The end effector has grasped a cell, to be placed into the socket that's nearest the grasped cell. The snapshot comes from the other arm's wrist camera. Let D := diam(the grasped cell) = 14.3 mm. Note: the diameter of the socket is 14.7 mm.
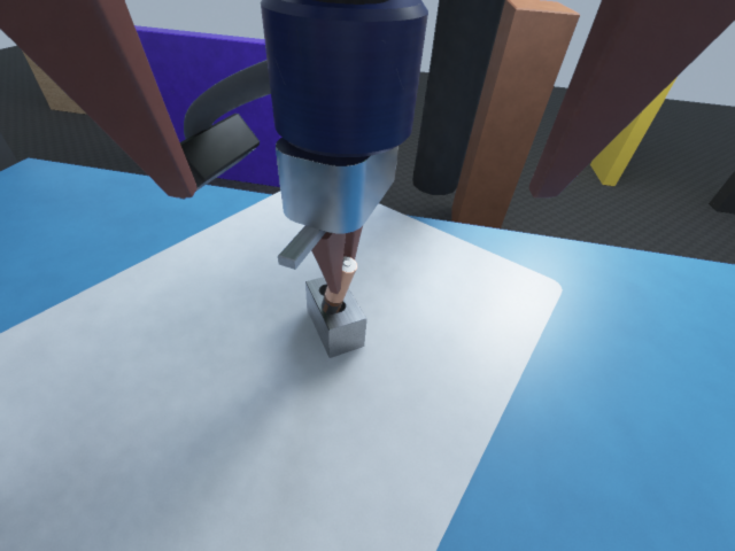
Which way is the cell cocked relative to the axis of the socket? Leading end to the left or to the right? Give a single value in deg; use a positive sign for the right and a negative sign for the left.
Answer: -12
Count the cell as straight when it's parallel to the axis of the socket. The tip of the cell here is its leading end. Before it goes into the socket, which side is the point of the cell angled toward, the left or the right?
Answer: It's angled toward the left.
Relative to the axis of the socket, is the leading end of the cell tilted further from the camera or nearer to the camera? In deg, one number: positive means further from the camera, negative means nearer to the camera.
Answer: 9
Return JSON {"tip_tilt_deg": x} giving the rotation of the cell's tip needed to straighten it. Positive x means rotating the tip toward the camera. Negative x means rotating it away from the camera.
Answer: {"tip_tilt_deg": 9}
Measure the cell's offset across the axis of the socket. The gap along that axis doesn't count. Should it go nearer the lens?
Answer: No
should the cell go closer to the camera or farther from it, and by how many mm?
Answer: farther from the camera, 2.3 mm
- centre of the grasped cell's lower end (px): [330, 306]
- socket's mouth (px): [336, 305]
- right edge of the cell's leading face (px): [339, 307]
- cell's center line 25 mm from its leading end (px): [338, 286]
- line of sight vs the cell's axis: 36°
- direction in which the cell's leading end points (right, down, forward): [-0.28, 0.62, 0.74]
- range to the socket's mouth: 28.0 cm
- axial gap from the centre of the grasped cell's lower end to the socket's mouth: 1.8 mm
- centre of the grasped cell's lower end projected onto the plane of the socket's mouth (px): [330, 308]
